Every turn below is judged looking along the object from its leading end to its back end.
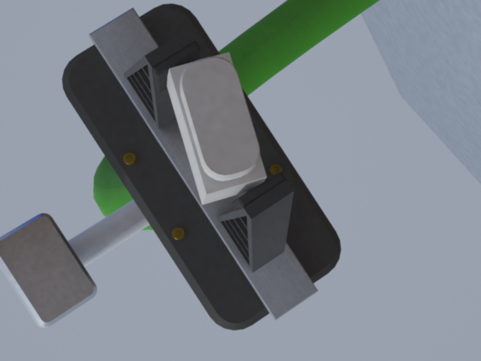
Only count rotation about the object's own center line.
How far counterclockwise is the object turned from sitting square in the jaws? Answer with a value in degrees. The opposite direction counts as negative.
-17

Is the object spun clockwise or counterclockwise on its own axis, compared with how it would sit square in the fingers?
clockwise
